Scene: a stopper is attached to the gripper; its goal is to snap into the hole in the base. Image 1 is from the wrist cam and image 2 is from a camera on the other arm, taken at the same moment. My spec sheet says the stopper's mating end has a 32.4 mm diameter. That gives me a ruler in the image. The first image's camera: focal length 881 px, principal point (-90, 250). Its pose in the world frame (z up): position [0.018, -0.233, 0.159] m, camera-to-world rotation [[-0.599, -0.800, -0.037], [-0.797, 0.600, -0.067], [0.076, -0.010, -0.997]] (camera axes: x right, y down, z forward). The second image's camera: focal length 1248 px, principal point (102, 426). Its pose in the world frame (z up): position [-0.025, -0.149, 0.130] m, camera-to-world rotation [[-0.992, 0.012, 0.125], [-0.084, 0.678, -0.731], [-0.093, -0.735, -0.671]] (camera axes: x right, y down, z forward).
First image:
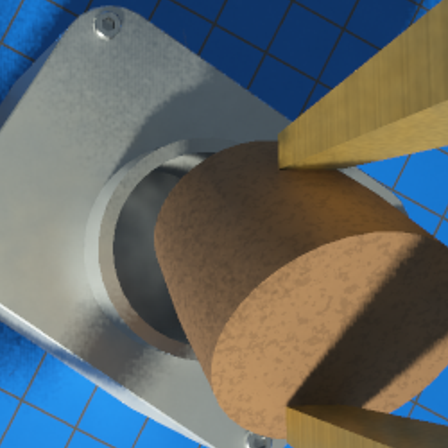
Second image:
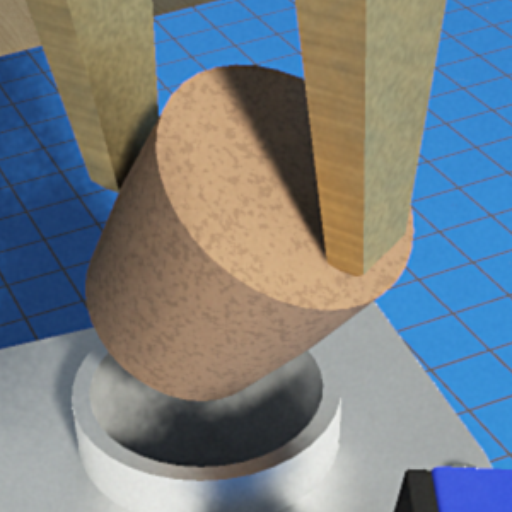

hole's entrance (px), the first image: (208, 249)
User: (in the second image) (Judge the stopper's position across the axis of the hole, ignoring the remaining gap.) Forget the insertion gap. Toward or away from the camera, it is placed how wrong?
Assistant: Too far away from the camera
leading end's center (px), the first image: (242, 221)
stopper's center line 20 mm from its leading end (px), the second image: (248, 229)
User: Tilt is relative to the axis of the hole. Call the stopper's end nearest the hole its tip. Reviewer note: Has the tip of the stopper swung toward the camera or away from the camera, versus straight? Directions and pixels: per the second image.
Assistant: The tip has swung 22° away from the camera.
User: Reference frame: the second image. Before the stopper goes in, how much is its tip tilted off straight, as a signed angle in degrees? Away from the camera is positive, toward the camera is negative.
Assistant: +22°
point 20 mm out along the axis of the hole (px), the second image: (199, 270)
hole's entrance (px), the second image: (205, 385)
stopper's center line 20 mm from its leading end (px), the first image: (303, 297)
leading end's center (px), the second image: (180, 308)
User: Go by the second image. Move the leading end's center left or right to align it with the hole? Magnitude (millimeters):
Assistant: 2.8 mm right
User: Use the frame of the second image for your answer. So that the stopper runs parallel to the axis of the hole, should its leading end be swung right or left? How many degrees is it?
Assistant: 27° right
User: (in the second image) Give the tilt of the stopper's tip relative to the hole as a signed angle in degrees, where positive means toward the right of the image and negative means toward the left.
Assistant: -27°
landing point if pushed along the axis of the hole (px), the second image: (185, 372)
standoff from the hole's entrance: 11.5 mm
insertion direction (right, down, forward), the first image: [-0.08, 0.01, 1.00]
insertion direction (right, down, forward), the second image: [0.09, 0.74, 0.67]
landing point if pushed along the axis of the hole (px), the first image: (211, 224)
